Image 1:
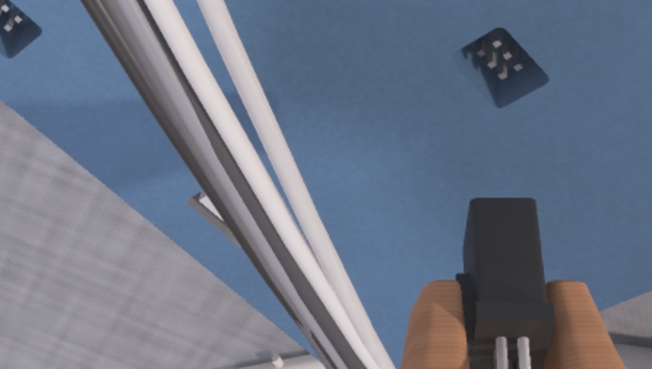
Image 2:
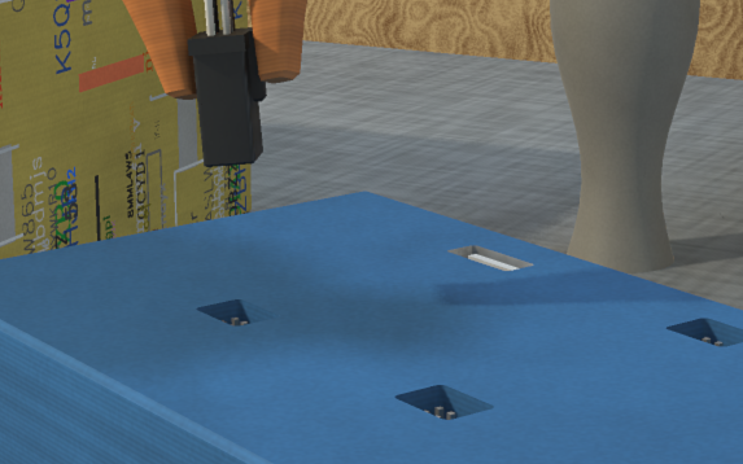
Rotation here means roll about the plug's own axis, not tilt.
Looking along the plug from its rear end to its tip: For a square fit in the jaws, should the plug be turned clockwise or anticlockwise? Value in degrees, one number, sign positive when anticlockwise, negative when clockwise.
-8
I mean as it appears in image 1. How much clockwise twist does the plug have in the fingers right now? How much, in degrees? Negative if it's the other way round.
-8
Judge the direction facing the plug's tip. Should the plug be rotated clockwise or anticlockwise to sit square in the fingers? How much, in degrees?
anticlockwise, 8°
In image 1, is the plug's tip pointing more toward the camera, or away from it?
away
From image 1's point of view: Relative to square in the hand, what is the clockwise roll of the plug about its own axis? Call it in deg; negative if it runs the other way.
-8
